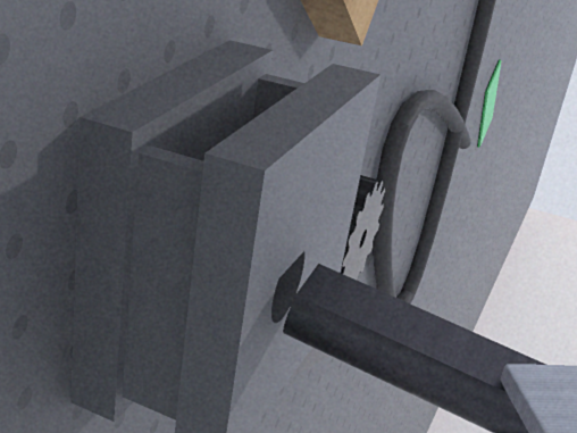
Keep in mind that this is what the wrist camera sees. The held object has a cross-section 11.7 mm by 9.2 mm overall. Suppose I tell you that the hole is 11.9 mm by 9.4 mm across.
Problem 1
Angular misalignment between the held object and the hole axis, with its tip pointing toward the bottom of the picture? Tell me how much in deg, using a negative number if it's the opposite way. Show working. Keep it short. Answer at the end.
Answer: Tip at [300, 296]
20 mm back along its center line: [435, 358]
If it were straight, that would be at [440, 345]
The difference has a component of 14.4 px toward the bottom of the picture
At about 7.4 px/mm, that's 14.4 / 7.4 = 1.9 mm
Its back end leans asin(1.9 / 20) = 5° that way, so its tip points toward the top of the picture
Final answer: -5
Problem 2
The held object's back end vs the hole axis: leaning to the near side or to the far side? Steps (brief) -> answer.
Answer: If it were straight, the held object would be seen about 76° from end-on
It's seen about 82° from end-on
Its back end leans 82 - 76 = 6° to the far side, so its tip points to the near side
Final answer: far side
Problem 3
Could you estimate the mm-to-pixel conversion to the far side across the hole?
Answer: 1.8
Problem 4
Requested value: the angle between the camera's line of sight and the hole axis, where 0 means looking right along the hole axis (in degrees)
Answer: 75
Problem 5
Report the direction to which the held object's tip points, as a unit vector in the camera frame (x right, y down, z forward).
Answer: [-0.86, -0.40, 0.31]
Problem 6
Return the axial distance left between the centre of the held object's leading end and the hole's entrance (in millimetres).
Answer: 2.3
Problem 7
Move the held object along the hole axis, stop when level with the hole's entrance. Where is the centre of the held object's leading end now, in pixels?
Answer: [286, 291]
